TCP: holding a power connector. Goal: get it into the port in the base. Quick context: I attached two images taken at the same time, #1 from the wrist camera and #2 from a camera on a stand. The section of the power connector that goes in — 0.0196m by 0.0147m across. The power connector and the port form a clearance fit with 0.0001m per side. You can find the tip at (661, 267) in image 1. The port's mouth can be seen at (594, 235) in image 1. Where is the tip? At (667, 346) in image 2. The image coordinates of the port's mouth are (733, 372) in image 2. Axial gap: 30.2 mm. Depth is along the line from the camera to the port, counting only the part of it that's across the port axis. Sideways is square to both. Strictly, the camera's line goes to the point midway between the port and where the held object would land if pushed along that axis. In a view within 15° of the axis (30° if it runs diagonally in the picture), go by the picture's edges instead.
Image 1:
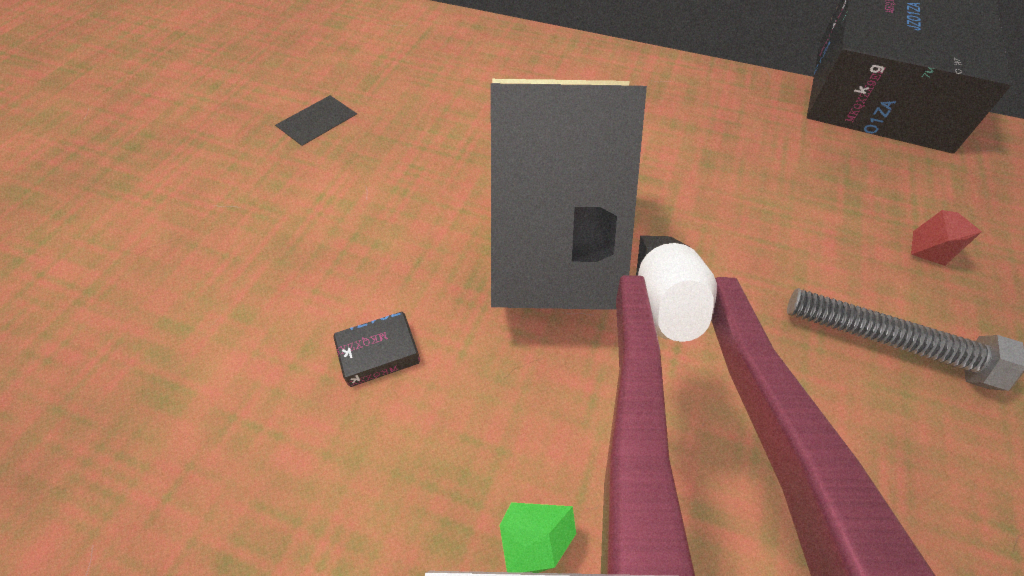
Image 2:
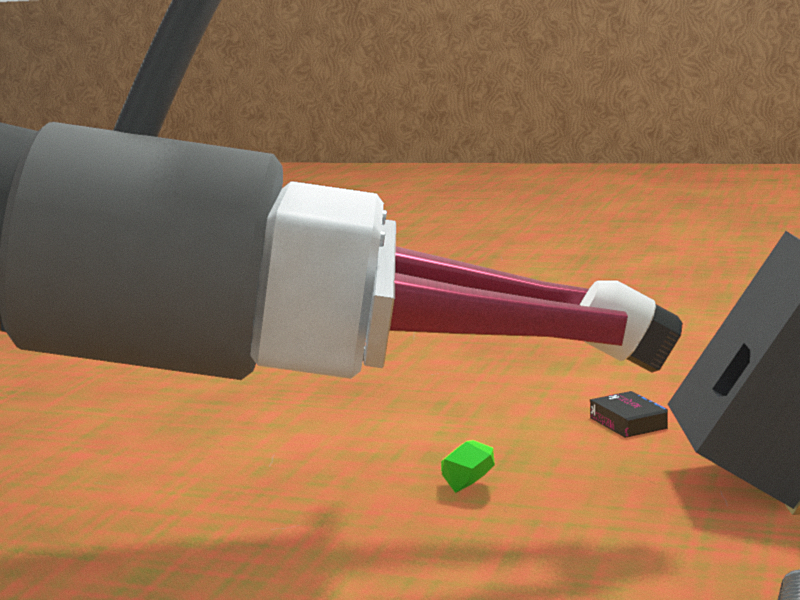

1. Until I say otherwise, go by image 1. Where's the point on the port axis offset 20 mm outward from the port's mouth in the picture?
(601, 251)
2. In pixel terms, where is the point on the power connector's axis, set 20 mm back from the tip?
(676, 294)
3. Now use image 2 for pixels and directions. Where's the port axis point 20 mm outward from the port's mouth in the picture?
(684, 343)
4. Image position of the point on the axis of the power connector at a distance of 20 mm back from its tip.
(614, 318)
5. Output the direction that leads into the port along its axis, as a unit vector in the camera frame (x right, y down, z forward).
[0.86, 0.49, 0.13]
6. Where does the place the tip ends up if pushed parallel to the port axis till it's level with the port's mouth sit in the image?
(742, 391)
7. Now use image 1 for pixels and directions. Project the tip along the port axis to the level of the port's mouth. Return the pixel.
(641, 240)
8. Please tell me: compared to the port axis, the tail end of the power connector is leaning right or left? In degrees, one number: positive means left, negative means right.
3.1
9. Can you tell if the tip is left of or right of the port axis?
Right
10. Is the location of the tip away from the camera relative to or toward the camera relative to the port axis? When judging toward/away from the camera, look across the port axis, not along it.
Away
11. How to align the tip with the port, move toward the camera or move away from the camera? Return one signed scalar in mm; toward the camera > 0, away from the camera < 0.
11
